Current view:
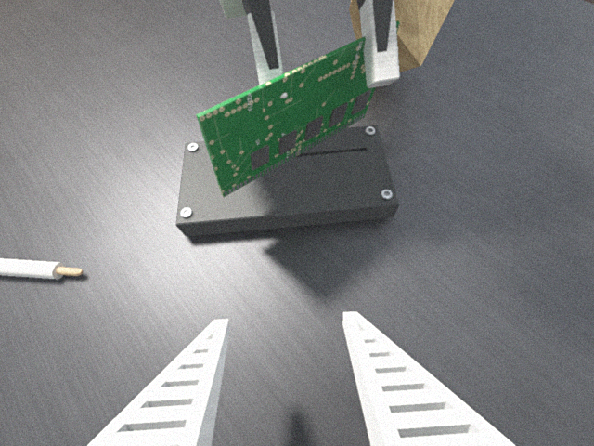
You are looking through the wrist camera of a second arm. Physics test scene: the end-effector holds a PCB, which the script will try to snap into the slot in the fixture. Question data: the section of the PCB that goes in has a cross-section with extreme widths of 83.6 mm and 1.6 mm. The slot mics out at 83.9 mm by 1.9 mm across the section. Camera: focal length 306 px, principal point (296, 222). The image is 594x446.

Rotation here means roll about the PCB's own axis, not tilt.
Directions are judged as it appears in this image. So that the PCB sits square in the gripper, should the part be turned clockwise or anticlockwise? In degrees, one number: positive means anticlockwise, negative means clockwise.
-26.5

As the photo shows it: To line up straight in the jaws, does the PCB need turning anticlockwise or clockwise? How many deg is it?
clockwise, 26.5°

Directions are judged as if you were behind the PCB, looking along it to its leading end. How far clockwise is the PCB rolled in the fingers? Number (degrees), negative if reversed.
-26.5
